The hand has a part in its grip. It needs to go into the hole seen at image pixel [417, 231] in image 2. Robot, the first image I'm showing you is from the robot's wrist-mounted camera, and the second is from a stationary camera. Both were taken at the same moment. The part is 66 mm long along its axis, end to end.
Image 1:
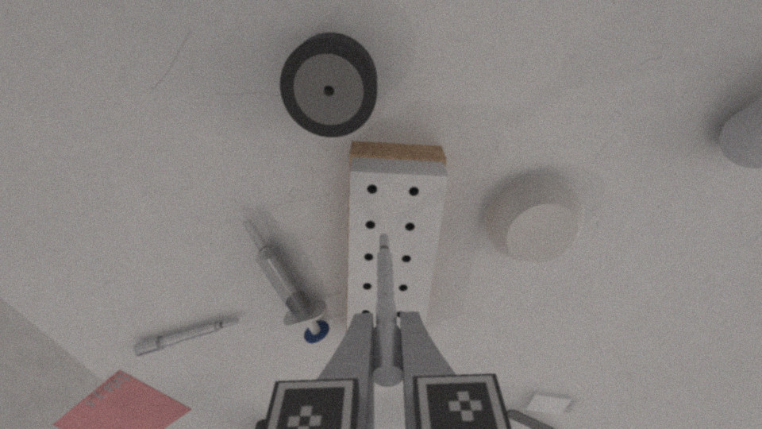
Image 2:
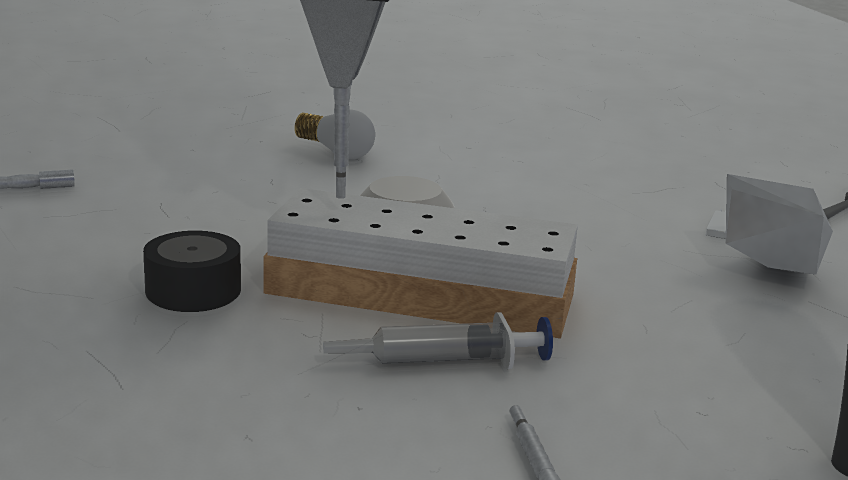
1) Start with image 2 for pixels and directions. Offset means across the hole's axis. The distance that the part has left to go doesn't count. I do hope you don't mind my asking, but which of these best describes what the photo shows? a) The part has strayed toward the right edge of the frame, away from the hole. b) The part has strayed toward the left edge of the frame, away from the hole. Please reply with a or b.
b
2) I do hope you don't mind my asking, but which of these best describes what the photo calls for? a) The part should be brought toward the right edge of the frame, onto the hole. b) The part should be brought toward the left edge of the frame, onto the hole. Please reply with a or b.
a
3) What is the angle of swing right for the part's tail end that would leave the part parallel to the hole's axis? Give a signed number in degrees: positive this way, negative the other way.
0.6
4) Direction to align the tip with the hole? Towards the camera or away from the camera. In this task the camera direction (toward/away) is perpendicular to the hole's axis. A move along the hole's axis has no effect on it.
Towards
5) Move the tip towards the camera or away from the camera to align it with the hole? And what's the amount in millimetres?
Towards, 14 mm
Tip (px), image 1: (384, 237)
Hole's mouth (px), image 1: (367, 286)
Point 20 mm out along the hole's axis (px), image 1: (365, 318)
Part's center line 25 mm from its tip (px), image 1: (385, 276)
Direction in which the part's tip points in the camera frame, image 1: [-0.02, -0.50, 0.86]
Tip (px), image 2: (340, 197)
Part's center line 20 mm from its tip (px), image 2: (341, 147)
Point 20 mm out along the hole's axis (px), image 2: (420, 181)
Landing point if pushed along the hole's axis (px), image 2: (340, 215)
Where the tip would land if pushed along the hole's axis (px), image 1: (383, 227)
